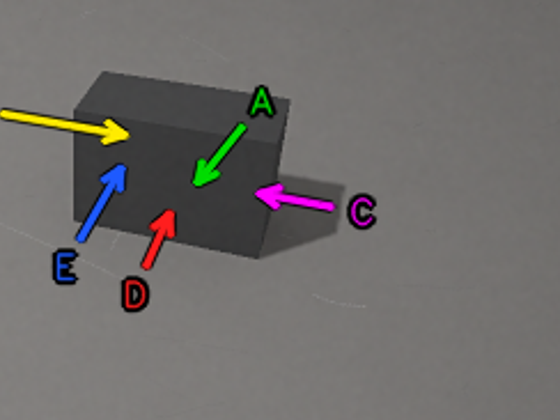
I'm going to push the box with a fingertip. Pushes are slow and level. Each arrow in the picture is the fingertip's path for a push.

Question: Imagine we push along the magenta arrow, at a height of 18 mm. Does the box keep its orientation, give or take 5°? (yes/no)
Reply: yes
